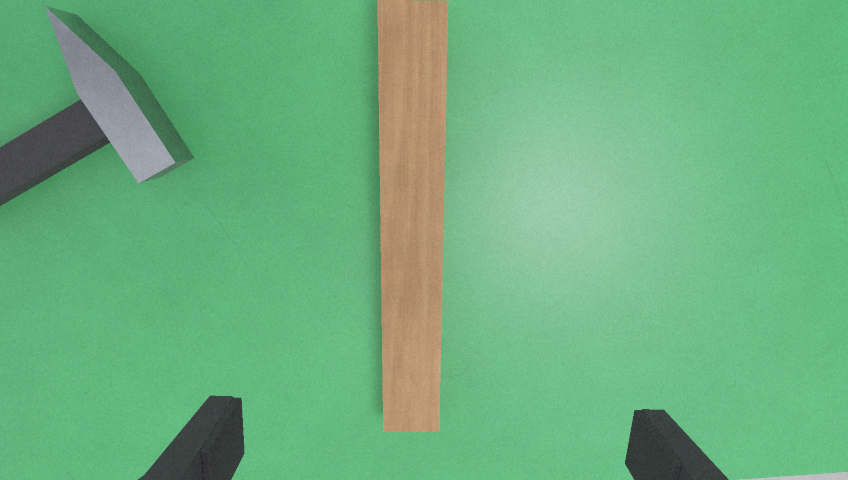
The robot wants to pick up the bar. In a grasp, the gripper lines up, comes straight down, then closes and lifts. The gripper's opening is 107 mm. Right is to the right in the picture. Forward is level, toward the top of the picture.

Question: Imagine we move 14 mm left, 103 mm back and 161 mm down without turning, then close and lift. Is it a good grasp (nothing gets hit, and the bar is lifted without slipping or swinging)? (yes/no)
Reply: yes
